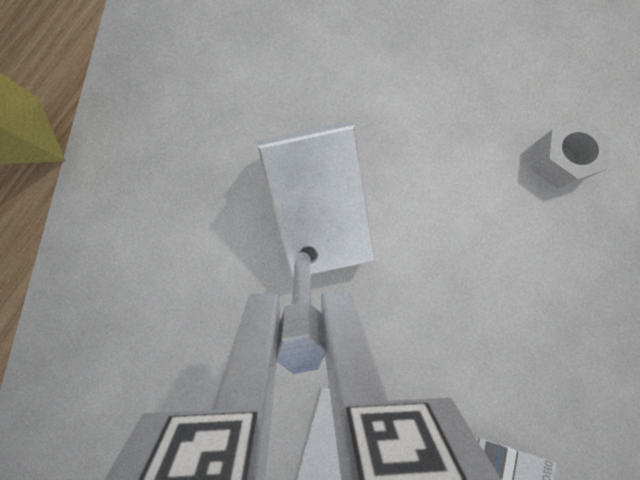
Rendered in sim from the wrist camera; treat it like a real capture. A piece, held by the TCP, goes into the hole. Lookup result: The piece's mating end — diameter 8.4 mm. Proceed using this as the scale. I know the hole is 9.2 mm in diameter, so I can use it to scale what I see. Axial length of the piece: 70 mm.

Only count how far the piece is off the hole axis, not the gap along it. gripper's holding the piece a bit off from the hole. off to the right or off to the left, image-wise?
to the left

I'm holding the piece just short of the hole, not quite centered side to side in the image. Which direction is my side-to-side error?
Leftward.

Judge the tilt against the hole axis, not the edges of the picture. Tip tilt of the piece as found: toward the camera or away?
As found, the tip is tilted 4° toward the camera.

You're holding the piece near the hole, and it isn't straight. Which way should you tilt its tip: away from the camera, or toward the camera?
away

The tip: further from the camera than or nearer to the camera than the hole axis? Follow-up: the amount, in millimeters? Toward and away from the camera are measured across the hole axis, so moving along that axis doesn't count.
further, 2 mm

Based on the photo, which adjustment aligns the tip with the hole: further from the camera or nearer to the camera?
nearer

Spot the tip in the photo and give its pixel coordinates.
[302, 259]

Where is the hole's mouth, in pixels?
[308, 255]

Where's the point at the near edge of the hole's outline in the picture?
[307, 247]

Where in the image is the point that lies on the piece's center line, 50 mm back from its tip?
[301, 317]

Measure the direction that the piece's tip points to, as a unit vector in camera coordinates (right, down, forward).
[-0.04, -0.39, 0.92]

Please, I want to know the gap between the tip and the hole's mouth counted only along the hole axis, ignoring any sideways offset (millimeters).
0 mm

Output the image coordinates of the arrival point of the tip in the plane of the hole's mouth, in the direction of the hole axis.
[302, 259]

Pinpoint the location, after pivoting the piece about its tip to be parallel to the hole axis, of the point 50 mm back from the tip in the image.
[303, 310]

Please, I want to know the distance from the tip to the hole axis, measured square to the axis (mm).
4 mm
